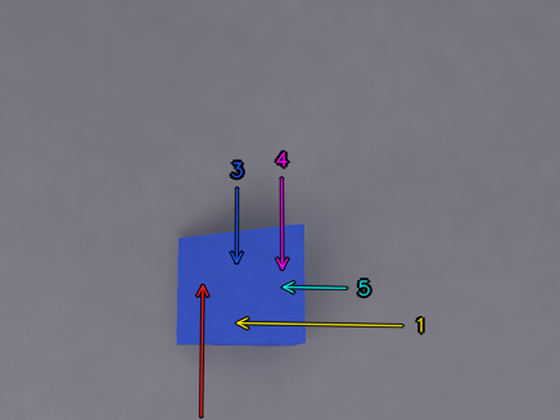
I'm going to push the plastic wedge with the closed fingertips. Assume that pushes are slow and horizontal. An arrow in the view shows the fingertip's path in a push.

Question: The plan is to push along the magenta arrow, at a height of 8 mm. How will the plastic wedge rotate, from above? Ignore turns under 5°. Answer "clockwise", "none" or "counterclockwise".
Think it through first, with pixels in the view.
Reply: The push goes from (281, 178) to (282, 268).
In the view, it goes mostly down.
The center of mass is at (251, 289).
The push's line passes right of the center of mass.
Pushing down, right of the center of mass, turns it clockwise.
Answer: clockwise
